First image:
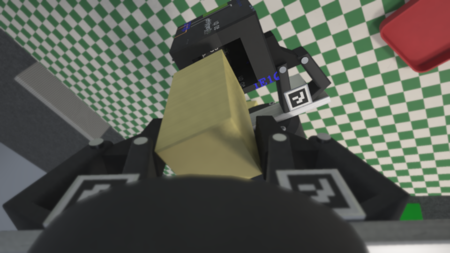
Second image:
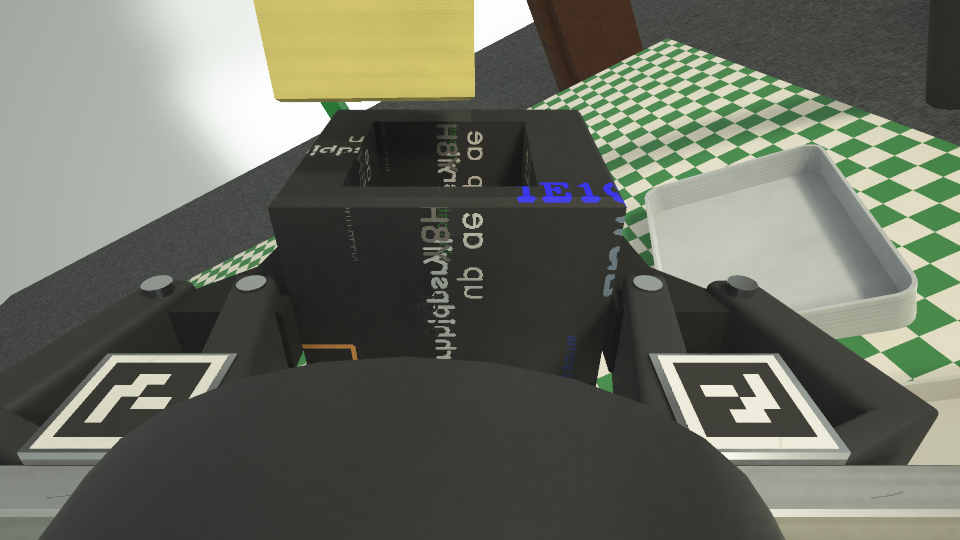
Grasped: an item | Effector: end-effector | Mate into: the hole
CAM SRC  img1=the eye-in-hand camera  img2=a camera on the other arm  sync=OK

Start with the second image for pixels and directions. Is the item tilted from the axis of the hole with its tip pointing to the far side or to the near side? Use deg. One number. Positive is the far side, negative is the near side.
0

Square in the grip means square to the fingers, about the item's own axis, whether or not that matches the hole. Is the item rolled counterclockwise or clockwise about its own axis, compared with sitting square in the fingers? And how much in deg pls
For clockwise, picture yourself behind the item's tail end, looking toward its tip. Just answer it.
25° counterclockwise

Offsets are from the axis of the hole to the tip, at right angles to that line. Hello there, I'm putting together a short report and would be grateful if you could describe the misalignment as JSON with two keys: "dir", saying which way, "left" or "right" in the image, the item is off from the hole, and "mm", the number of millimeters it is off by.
{"dir": "left", "mm": 9}

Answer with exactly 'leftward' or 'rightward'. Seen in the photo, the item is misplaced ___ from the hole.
leftward

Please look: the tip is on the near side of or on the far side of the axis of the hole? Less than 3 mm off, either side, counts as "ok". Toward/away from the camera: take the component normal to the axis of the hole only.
Far side

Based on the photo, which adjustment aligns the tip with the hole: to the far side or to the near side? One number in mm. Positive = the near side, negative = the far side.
+4

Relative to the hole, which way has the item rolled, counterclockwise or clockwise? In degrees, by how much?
2° counterclockwise

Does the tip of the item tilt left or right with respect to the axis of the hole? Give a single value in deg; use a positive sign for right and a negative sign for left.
0

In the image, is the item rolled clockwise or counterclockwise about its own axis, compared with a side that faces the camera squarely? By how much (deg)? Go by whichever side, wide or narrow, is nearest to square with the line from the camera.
7° clockwise
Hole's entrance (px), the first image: [226, 71]
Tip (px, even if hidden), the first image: [210, 82]
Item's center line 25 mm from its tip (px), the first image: [210, 106]
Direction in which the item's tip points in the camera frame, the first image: [-0.06, -0.59, 0.80]
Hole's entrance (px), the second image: [444, 149]
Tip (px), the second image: [386, 77]
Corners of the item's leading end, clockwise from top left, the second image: [321, 59], [466, 57], [469, 100], [282, 102]
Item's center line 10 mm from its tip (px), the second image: [380, 11]
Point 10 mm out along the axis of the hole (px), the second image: [442, 92]
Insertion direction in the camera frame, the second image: [0.00, 0.83, 0.56]
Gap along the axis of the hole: 12 mm
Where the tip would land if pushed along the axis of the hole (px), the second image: [392, 144]
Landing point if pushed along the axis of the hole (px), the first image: [209, 74]
